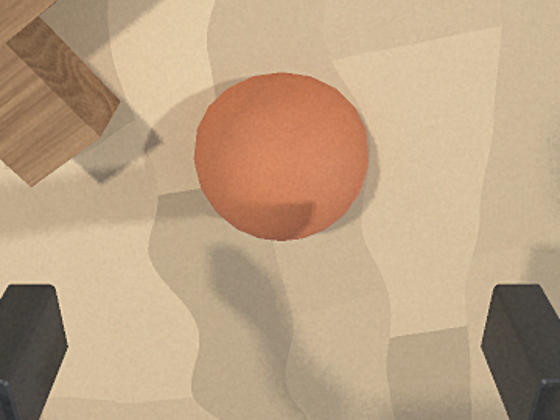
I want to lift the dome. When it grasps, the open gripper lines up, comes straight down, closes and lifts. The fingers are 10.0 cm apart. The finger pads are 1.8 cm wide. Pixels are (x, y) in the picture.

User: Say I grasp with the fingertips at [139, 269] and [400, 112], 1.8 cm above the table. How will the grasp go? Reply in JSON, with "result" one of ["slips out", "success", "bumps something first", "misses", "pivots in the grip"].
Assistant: {"result": "slips out"}
